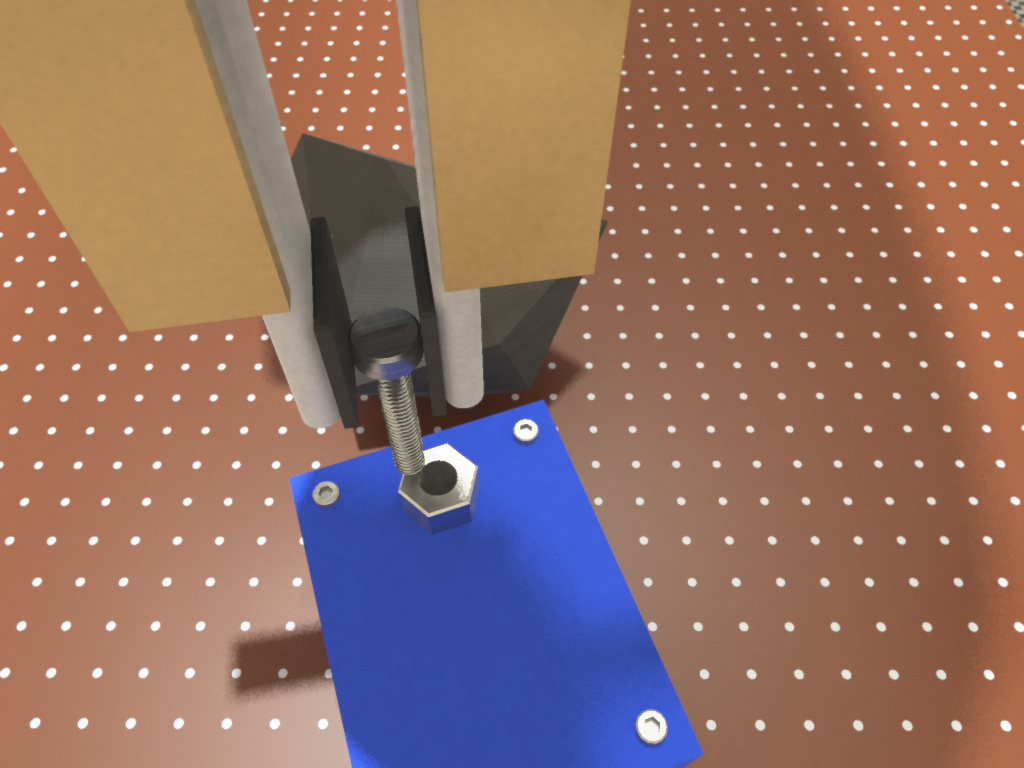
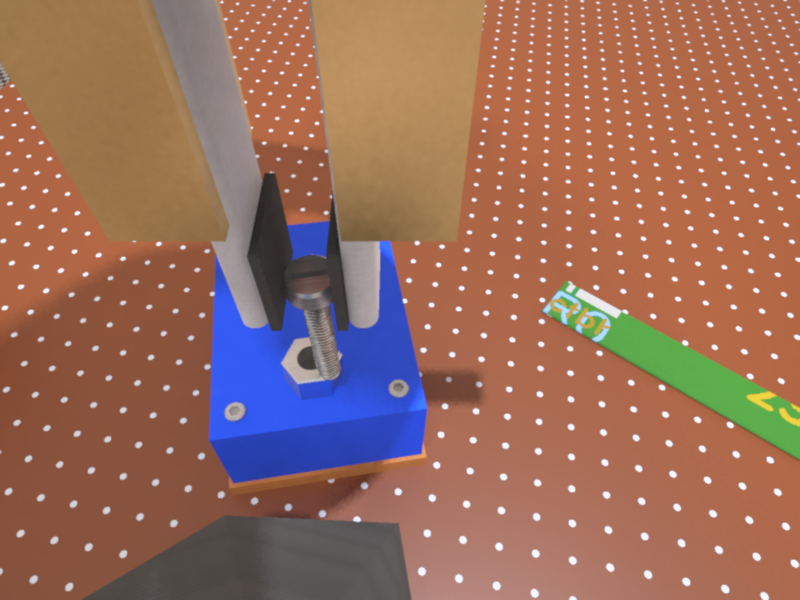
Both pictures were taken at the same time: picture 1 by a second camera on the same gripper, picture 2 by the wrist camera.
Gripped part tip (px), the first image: (410, 462)
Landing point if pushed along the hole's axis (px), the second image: (329, 371)
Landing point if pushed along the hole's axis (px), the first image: (410, 463)

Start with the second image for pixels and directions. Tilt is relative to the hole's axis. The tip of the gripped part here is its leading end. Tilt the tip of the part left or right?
Left

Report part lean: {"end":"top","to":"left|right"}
{"end":"top","to":"left"}

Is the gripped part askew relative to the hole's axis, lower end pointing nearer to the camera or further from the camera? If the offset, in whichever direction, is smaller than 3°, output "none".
none

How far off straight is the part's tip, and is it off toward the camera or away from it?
2°, away from the camera
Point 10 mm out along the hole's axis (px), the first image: (432, 447)
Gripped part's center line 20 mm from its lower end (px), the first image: (396, 391)
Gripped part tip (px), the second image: (329, 370)

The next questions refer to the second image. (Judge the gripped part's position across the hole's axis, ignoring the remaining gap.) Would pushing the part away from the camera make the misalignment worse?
No
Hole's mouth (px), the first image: (438, 477)
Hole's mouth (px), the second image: (311, 357)
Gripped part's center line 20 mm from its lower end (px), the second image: (318, 318)
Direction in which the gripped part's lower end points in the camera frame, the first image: [0.00, 0.59, 0.81]

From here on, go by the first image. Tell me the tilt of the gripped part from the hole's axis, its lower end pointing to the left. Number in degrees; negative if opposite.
1

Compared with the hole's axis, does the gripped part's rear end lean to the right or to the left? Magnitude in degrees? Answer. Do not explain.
1° right
